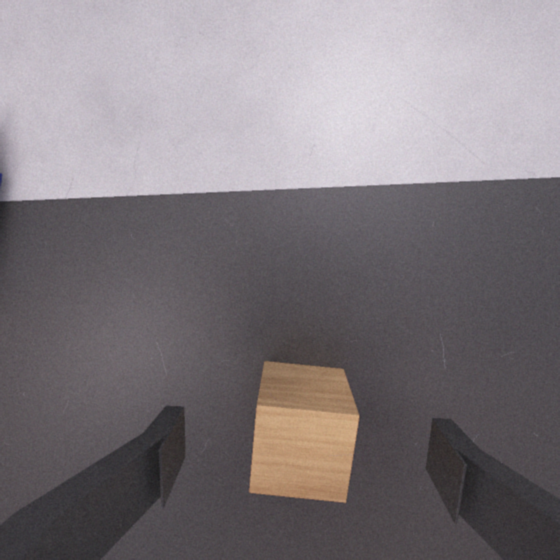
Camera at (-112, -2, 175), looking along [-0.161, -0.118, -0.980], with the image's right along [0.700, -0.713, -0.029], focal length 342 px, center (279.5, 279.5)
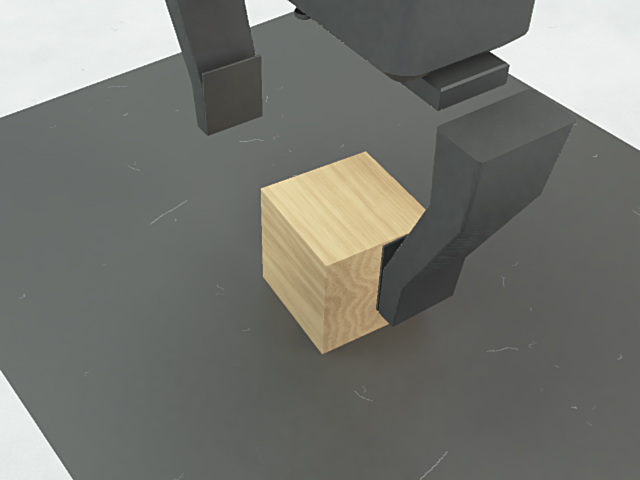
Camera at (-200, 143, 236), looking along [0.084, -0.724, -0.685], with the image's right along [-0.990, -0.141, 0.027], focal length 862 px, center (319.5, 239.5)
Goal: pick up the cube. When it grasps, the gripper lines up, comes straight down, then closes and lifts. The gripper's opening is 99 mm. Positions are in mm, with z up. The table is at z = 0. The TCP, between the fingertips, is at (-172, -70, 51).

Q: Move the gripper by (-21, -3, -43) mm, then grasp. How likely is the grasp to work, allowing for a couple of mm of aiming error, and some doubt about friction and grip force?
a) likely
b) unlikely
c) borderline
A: a

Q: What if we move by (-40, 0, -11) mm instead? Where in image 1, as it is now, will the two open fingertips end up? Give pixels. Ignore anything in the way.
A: (135, 469) and (350, 480)

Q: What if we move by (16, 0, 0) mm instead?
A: (210, 407) and (458, 419)

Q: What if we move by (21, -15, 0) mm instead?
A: (247, 423) and (495, 435)

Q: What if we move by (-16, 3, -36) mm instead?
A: (180, 403) and (371, 412)

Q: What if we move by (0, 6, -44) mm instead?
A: (201, 372) and (387, 380)

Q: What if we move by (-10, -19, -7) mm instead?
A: (207, 464) and (433, 476)

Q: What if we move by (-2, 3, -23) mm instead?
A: (191, 399) and (401, 409)
